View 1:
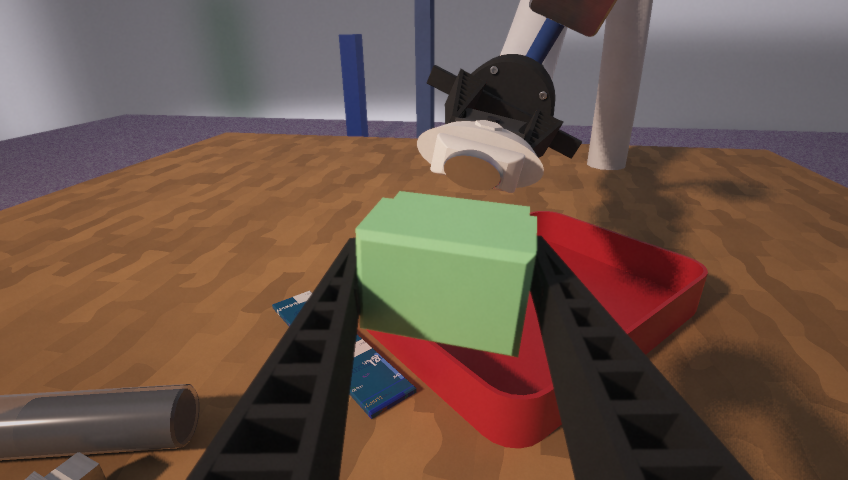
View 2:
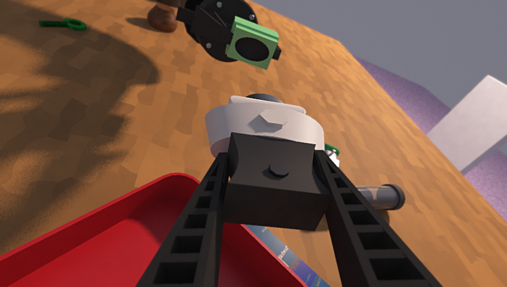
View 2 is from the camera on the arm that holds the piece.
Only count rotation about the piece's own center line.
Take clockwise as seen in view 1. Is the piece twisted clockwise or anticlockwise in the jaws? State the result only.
Anticlockwise
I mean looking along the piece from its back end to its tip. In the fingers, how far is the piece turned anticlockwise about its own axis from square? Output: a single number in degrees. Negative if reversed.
-13
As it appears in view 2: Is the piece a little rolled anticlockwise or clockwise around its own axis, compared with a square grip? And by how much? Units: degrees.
13° clockwise
